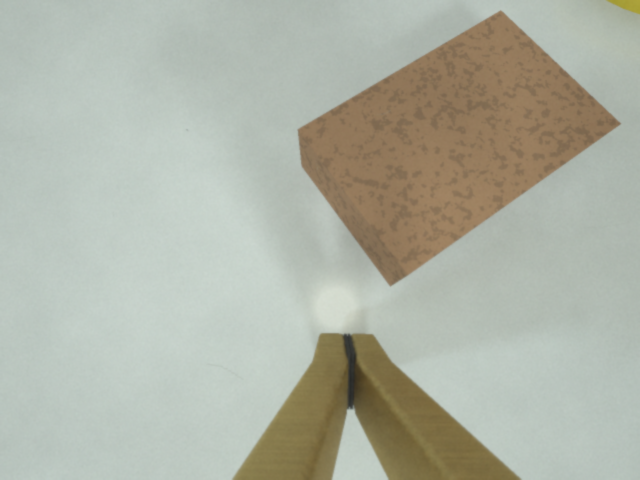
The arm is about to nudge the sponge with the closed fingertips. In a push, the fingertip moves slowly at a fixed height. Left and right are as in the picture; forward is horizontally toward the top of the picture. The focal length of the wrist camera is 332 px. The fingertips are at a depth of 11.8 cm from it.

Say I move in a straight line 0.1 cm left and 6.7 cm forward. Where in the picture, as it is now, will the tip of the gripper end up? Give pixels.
[341, 184]

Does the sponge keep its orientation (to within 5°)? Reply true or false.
false

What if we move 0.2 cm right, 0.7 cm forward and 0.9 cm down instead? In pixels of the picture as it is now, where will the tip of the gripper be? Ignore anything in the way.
[349, 337]

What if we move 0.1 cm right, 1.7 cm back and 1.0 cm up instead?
[352, 420]
